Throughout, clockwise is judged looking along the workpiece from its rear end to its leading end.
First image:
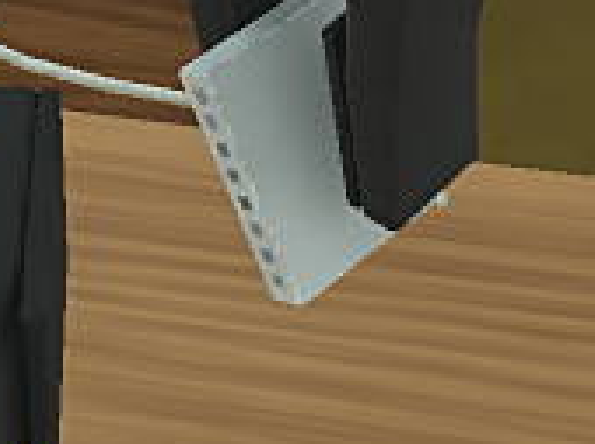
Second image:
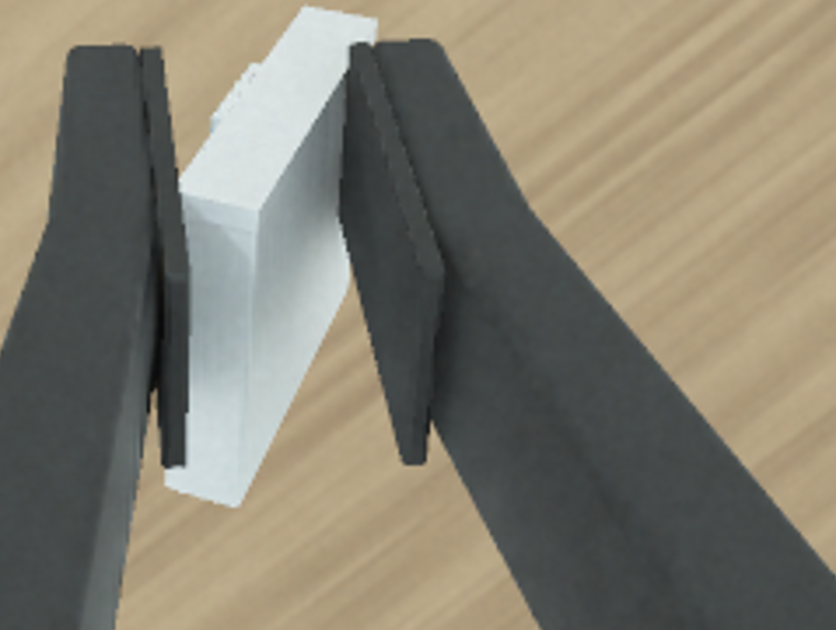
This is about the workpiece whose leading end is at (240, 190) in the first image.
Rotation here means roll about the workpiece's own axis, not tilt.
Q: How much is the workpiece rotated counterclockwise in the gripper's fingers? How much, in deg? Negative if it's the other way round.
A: -24
